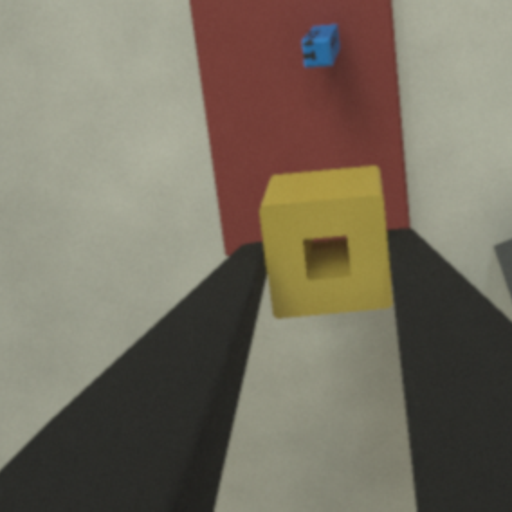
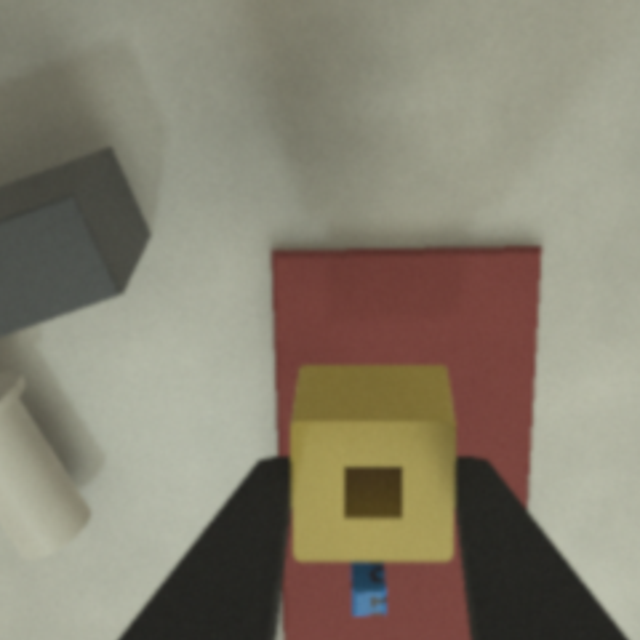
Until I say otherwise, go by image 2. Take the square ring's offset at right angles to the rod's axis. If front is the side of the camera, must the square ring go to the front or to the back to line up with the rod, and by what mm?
To the back, 38 mm.
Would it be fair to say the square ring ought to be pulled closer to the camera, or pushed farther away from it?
pushed
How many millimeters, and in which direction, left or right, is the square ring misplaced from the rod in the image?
3 mm, right
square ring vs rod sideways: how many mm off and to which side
3 mm, right
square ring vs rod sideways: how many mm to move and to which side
3 mm, left
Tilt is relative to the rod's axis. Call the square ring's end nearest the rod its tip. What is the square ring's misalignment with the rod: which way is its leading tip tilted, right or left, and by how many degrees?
Right, 3 degrees
